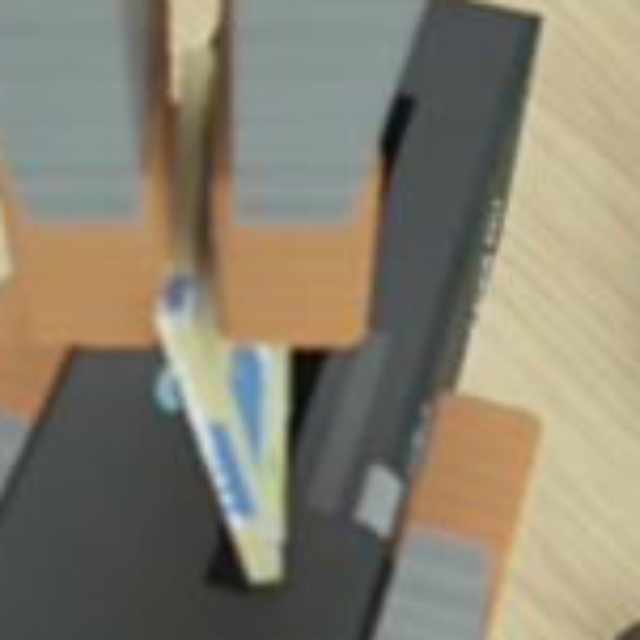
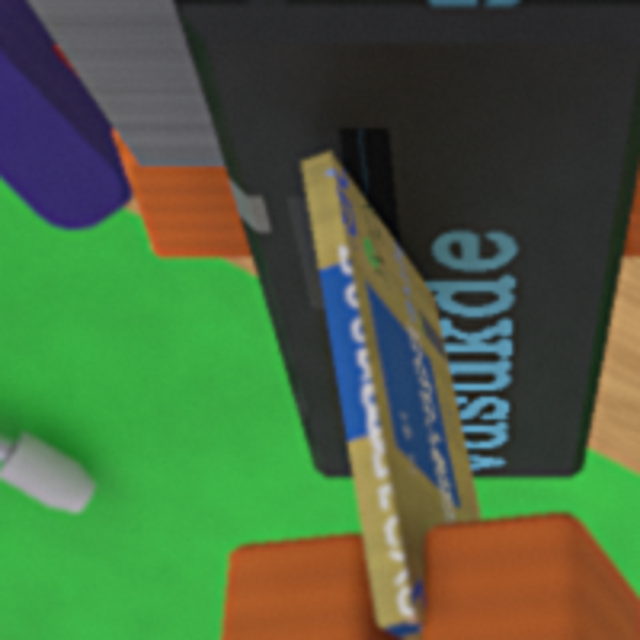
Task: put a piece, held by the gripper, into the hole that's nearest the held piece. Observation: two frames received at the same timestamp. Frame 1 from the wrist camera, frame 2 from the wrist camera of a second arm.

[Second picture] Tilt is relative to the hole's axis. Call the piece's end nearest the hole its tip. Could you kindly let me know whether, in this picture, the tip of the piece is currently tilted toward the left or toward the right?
The tip is tilted toward the left.
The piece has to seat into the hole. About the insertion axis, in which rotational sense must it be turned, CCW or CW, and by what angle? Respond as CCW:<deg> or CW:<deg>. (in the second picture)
CW:16
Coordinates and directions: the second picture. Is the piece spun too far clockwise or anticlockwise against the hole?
anticlockwise
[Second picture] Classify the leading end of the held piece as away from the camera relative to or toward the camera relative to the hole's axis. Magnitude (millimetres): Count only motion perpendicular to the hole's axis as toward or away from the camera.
0 mm
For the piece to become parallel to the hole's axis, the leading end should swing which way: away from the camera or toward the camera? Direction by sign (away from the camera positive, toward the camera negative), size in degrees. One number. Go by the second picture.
-1
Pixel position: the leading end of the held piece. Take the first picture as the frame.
[271, 447]
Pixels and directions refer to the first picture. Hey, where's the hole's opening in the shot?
[271, 450]
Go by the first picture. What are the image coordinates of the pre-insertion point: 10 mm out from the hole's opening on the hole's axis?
[274, 381]
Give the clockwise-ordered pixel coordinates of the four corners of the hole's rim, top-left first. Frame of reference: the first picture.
[296, 320], [337, 331], [244, 596], [199, 583]
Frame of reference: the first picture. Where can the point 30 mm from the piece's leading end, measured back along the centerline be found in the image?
[191, 192]
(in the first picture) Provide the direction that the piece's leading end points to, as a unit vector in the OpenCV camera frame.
[0.18, 0.63, 0.75]
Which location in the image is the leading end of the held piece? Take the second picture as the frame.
[374, 233]
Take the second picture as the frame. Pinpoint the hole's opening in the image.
[375, 224]
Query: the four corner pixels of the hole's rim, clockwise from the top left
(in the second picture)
[335, 127], [388, 127], [406, 302], [363, 302]
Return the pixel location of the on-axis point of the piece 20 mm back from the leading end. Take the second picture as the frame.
[422, 482]
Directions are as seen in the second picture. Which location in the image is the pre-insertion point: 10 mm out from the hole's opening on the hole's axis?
[369, 343]
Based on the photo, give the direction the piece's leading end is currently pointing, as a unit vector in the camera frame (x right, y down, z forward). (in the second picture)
[-0.20, -0.84, 0.51]
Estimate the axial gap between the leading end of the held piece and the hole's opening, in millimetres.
1 mm
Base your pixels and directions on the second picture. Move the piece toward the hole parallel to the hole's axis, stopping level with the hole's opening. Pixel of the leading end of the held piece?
[374, 223]
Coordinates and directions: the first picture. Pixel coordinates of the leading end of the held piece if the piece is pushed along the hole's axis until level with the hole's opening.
[271, 453]
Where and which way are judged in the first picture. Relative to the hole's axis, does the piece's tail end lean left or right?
Left
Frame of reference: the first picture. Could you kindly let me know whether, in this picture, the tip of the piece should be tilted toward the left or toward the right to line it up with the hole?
The tip should be tilted toward the left.
